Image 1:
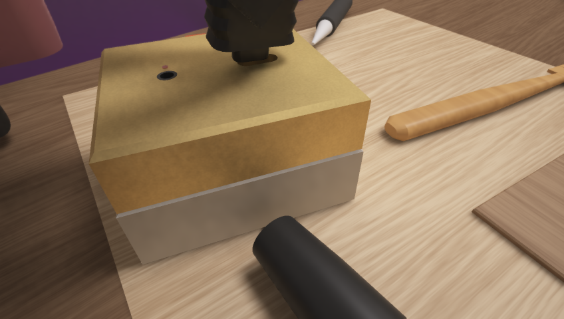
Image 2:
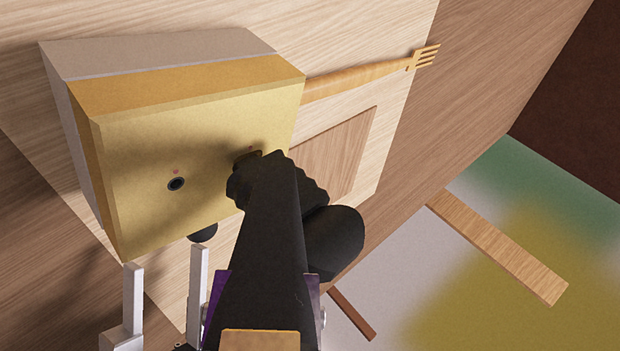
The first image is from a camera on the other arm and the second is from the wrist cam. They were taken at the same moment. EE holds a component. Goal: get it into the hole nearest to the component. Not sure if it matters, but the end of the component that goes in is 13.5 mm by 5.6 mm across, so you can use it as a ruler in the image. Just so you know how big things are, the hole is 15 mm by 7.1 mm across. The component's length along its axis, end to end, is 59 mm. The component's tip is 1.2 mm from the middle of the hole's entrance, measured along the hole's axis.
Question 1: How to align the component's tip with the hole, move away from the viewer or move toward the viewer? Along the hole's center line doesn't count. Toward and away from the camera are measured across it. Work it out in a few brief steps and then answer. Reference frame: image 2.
Image 2: tip at (244, 162), hole at (248, 158)
Image 1: tip at (250, 57), hole at (257, 59)
Let g be the gap along the axis, d the offset away from image 2's camera, and s the offset to the right in image 2
s ≈ -2.1 mm
In image 2 it looks 0.1 mm out along the axis: 0.81 g + 0.59 d + 0.01 s = 0.1
In image 1 it looks 0.8 mm out along the axis: 0.91 g - 0.26 d + 0.32 s = 0.8
Solving: g = 1.2 mm, d = -1.4 mm
Answer: Away
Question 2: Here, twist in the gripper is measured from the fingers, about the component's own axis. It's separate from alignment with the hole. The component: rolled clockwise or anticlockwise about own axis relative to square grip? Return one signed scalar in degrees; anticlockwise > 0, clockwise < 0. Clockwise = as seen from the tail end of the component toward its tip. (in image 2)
-4
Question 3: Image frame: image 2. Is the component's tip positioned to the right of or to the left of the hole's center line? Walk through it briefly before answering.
Tip at (244, 162), hole at (248, 158)
Gap along the axis ≈ 1.2 mm
Pushed straight in, it lands at (243, 160)
Its miss has a component of 4.9 px to the left
Scale that way ≈ 2.37 px/mm
Offset = 4.9 / 2.37 = 2.1 mm
Answer: Left
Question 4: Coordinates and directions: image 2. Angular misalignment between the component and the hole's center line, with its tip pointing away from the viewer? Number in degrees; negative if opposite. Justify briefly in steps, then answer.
Tip at (244, 162)
50 mm back along its center line: (328, 246)
If it were straight, that would be at (323, 246)
The difference has a component of 4.0 px away from the viewer
At about 0.81 px/mm, that's 4.0 / 0.81 = 4.9 mm
Its tail end leans asin(4.9 / 50) = 6° that way, so its tip points toward the viewer
Answer: -6
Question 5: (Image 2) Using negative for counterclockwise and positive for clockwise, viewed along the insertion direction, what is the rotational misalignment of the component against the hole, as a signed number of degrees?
-4°
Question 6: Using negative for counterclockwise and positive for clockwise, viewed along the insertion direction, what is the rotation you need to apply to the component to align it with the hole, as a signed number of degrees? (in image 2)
+4°
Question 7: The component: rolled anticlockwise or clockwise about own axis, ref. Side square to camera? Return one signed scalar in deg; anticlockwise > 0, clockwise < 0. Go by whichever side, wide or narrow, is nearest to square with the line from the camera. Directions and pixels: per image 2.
-32
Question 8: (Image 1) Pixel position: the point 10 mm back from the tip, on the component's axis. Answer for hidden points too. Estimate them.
(250, 29)
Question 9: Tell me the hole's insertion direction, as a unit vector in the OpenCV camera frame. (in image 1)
[0.02, 0.75, 0.66]
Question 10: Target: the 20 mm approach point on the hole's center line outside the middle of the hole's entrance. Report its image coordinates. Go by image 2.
(276, 188)
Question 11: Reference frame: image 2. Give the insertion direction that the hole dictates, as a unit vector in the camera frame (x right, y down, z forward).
[-0.64, -0.62, 0.45]
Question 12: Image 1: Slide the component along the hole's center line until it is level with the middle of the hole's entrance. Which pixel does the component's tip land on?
(250, 60)
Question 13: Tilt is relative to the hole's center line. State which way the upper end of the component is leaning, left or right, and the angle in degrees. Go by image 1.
Right, 5 degrees
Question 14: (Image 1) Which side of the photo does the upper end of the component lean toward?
The right.
